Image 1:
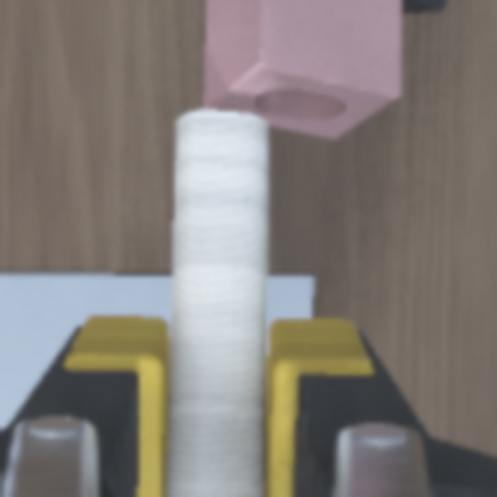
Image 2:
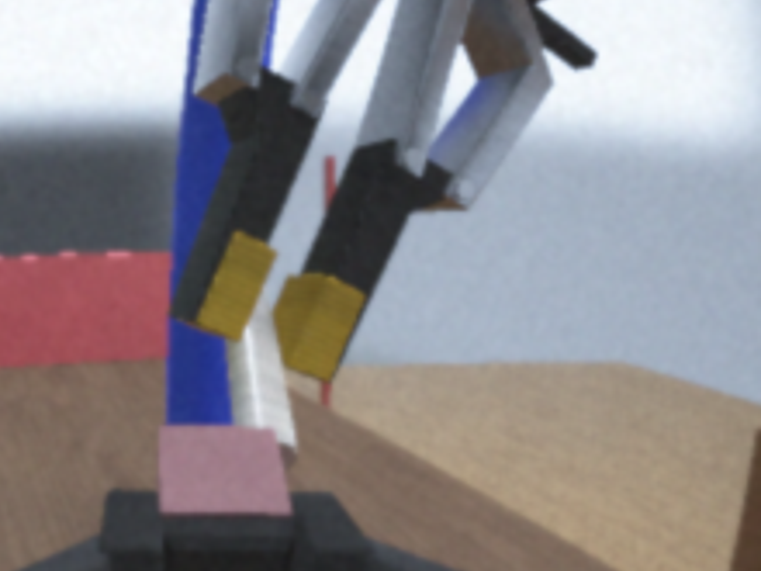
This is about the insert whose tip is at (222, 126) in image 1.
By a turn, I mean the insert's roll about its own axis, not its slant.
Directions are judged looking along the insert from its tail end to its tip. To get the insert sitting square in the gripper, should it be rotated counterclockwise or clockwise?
Counterclockwise

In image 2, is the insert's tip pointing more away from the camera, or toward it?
Toward

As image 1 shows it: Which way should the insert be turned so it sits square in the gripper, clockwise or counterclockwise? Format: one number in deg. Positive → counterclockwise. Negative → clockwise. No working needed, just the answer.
9

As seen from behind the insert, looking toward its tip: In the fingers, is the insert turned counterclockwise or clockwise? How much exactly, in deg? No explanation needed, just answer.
Clockwise, 9°
